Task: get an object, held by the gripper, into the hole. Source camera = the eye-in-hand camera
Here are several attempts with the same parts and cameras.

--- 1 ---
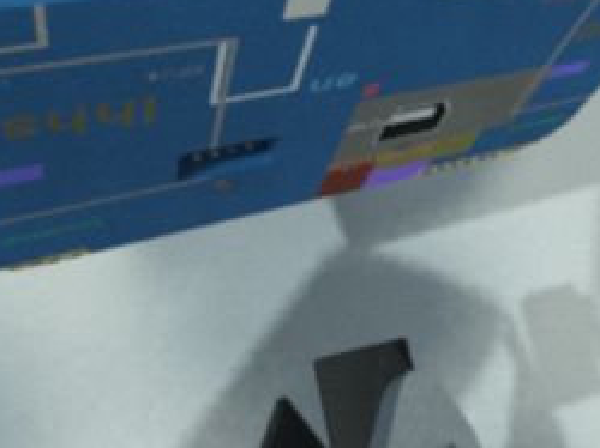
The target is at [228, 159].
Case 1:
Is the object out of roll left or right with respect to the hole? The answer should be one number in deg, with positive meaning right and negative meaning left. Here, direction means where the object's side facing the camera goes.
-16

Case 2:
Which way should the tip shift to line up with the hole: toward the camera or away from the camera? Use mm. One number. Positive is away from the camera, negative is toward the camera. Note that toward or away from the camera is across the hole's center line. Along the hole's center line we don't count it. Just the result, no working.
-11.4

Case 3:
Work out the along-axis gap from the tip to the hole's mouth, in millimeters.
23.9 mm

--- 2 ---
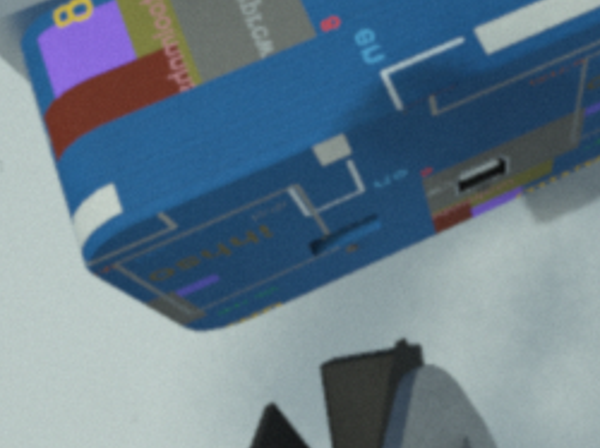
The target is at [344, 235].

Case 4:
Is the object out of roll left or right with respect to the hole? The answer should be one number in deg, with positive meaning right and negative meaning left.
-7

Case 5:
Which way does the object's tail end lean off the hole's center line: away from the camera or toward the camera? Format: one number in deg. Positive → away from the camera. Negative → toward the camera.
17

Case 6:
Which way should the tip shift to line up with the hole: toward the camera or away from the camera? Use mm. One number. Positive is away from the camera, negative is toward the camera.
26.8

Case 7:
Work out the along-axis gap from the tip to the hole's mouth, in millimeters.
24.6 mm

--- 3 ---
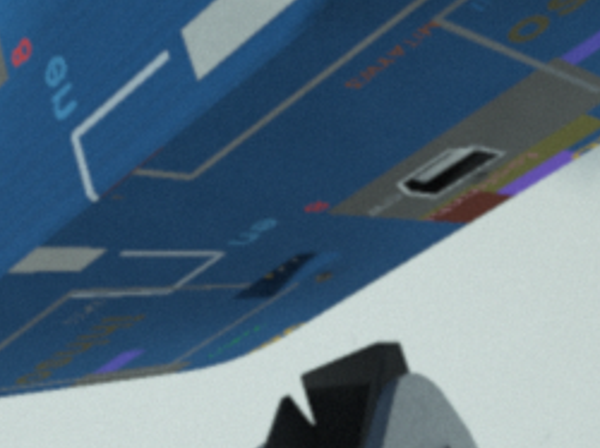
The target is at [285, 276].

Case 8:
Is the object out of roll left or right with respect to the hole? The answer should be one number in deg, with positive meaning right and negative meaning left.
14

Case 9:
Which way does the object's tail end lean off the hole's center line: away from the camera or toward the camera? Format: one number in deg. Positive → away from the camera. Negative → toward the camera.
2

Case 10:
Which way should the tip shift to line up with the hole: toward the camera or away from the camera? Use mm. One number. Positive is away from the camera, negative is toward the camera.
-9.7

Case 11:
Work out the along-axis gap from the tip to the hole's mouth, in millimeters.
9.1 mm

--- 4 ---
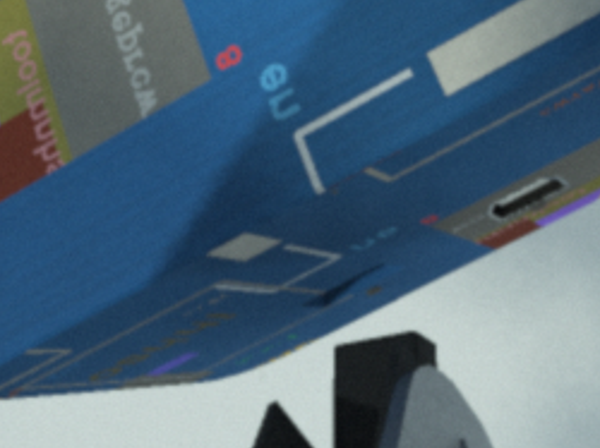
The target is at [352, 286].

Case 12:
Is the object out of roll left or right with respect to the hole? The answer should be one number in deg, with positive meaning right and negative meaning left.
0

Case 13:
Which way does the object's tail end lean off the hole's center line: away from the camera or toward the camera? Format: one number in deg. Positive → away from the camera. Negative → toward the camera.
-9

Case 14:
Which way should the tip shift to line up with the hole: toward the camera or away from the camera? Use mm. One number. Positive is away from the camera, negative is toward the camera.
-3.1

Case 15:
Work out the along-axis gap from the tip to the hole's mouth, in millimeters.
7.4 mm

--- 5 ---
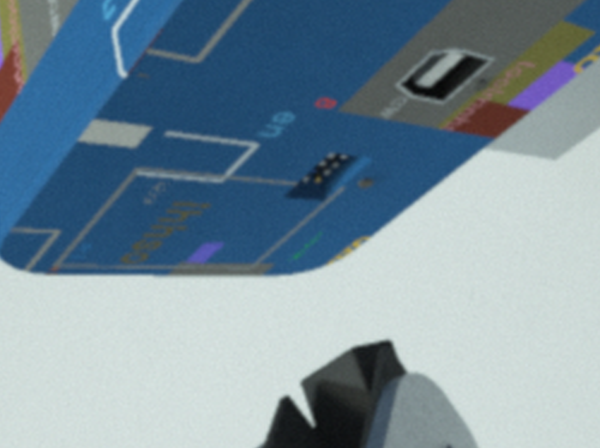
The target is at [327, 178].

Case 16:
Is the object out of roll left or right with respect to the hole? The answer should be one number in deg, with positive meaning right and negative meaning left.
2

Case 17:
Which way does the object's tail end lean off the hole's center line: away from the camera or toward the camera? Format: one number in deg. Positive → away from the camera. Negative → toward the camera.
5

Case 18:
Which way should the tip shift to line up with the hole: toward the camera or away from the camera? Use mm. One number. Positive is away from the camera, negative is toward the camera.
-0.8

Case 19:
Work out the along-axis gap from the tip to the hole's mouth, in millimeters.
23.4 mm

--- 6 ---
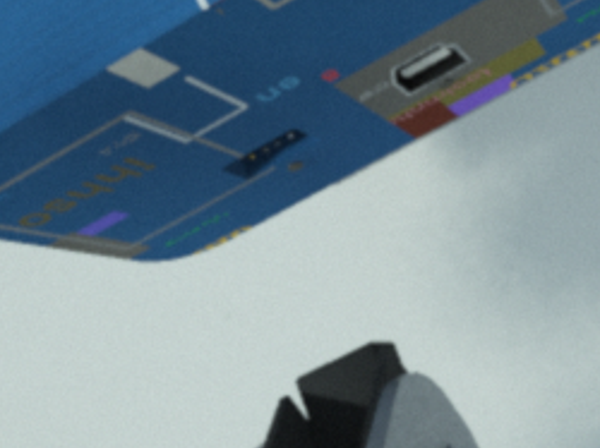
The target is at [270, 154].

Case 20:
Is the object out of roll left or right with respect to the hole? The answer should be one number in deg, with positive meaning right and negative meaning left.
0

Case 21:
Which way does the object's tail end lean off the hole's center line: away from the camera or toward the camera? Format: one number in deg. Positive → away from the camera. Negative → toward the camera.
0

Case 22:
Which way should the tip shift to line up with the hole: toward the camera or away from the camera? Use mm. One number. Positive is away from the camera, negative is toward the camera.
0.0

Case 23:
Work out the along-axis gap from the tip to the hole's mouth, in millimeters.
28.2 mm

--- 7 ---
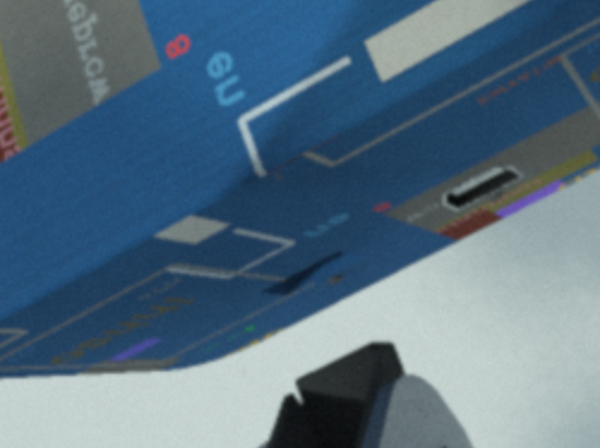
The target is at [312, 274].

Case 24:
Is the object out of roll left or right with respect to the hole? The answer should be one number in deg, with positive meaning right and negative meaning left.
0

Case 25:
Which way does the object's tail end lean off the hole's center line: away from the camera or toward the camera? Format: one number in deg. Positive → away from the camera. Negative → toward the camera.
0

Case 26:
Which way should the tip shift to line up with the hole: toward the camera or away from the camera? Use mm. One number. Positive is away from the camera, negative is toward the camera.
0.0

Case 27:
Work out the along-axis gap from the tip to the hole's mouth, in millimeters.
11.2 mm

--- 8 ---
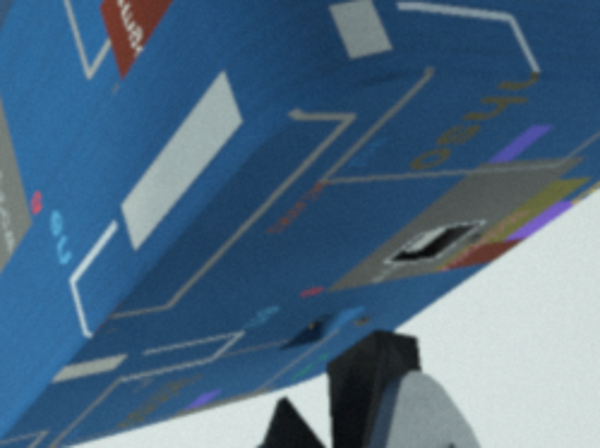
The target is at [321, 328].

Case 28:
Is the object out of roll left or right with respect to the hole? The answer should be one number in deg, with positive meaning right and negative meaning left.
3

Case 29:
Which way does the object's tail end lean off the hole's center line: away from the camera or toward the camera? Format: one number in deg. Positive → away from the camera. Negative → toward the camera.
-13

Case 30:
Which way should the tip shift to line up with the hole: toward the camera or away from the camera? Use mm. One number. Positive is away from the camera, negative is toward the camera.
1.0

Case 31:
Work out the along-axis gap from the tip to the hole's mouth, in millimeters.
4.8 mm
